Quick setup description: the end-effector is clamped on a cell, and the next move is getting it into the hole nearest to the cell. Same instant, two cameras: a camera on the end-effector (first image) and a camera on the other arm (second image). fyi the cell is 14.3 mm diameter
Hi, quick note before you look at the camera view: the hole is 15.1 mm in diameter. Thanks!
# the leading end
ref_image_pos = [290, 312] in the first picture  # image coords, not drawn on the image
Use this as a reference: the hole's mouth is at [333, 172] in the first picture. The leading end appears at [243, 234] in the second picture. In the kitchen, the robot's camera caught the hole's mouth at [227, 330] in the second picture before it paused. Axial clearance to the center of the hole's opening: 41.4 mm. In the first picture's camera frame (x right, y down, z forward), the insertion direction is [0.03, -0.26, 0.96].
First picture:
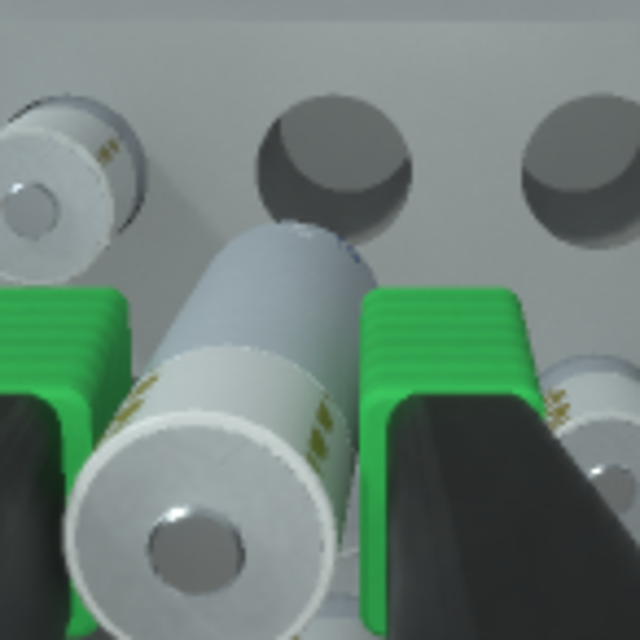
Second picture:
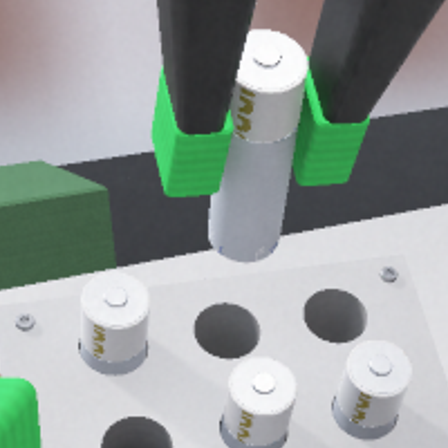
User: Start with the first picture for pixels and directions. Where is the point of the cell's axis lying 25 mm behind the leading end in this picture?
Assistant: [253, 406]

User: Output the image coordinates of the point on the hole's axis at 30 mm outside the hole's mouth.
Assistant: [315, 235]

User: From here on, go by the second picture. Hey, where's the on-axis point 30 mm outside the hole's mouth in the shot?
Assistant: [240, 252]

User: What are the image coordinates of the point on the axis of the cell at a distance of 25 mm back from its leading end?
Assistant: [254, 154]

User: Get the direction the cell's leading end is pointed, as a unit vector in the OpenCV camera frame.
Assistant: [-0.17, 0.48, 0.86]

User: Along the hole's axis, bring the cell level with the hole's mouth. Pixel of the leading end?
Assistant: [225, 345]

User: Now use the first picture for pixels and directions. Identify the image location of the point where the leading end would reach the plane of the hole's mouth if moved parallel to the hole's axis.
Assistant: [320, 210]

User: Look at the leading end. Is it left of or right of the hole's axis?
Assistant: Left

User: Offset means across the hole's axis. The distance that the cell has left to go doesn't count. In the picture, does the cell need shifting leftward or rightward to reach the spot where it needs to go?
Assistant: It needs shifting rightward.

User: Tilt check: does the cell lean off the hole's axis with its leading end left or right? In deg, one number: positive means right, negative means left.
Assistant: 1.4

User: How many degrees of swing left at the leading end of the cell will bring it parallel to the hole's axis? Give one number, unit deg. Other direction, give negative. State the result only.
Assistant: 1.4

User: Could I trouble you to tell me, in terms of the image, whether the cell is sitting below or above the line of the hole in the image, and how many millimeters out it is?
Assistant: Below, 3.7 mm

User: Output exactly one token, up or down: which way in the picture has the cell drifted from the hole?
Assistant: down

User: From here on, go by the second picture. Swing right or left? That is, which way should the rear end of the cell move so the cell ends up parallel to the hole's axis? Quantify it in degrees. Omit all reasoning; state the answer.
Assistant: 1.3° right

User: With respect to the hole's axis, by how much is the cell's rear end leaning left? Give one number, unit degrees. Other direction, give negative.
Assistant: 1.3
